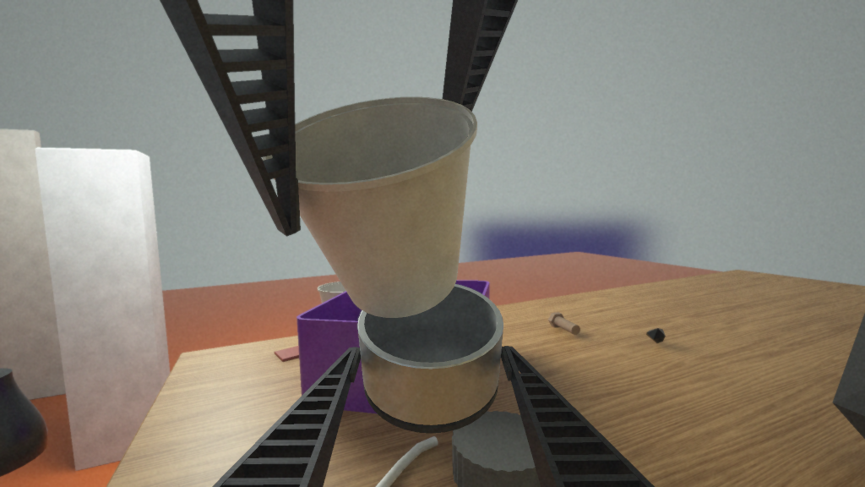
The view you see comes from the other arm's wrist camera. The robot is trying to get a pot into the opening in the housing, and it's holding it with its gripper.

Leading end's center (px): (402, 275)
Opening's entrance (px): (430, 317)
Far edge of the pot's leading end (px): (401, 242)
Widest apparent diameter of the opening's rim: 132 px
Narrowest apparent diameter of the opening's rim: 78 px
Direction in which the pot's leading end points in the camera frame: [0.12, 0.79, 0.61]
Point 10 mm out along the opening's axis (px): (430, 294)
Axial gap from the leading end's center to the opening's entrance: 10.2 mm
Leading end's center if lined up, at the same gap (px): (430, 294)
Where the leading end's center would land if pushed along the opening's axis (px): (403, 296)
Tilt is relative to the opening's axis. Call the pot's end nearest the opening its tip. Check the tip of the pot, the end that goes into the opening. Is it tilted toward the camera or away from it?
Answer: Away from it
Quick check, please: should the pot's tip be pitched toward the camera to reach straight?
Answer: Yes
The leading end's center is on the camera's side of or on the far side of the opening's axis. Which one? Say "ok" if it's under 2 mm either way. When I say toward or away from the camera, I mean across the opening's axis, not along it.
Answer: Far side
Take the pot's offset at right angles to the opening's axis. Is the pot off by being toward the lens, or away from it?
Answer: Away from the lens, 15.3 mm.
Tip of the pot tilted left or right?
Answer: Right
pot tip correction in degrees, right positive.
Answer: -7
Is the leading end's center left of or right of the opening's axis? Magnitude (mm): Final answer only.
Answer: 10.8 mm left
